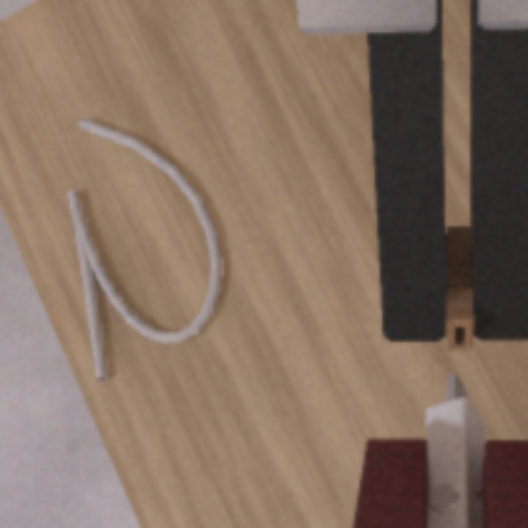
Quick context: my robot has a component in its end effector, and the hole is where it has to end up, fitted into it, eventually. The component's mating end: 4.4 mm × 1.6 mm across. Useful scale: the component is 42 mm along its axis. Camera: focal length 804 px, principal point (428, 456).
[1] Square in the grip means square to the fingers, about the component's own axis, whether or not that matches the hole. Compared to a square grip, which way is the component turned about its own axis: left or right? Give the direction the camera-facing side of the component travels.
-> Left
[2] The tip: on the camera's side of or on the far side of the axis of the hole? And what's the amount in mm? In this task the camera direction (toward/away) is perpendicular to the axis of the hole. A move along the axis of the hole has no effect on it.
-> 6.0 mm to the camera's side
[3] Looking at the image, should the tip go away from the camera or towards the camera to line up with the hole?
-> Away
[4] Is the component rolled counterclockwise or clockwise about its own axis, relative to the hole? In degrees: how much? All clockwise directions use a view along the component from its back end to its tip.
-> Hard to tell from this view: somewhere between 6° counterclockwise and 41° counterclockwise. I'd look again from closer, or from another side.
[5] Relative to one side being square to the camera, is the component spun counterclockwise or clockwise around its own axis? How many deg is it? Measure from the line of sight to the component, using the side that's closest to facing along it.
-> Hard to tell from this view: probably between 19° counterclockwise and 54° counterclockwise. I'd look again from closer, or from another side.
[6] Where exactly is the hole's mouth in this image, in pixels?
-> (460, 336)
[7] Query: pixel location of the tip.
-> (456, 381)
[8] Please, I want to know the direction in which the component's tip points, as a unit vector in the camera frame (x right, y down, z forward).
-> [0.03, -0.78, 0.63]
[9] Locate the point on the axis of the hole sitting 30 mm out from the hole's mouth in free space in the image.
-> (463, 456)
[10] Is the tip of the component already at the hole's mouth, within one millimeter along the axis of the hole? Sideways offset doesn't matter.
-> No
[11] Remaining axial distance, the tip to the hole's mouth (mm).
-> 18.0 mm
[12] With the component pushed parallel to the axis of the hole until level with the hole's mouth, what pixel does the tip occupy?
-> (455, 313)
